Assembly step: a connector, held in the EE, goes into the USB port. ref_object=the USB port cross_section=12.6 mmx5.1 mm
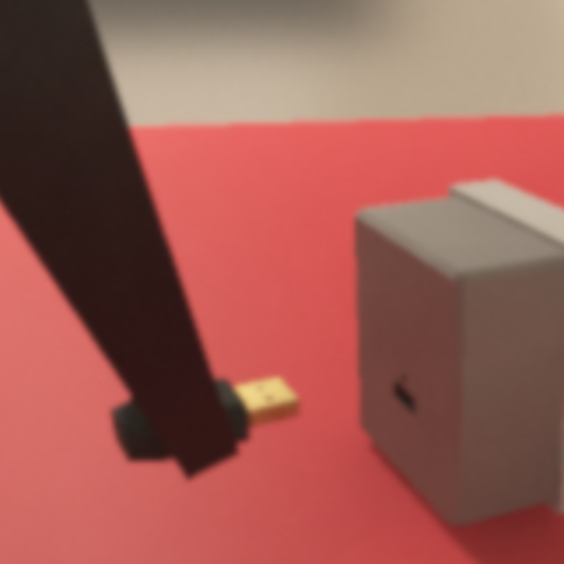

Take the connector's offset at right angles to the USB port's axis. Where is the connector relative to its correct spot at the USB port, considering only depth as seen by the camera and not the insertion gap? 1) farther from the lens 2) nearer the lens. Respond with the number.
2
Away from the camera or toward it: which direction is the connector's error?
Toward the camera.
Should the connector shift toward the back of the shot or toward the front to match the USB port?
Toward the back
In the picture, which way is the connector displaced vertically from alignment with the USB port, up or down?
Up
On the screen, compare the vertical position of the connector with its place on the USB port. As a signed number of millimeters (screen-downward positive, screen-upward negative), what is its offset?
-5.7 mm
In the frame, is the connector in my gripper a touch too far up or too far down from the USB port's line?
up
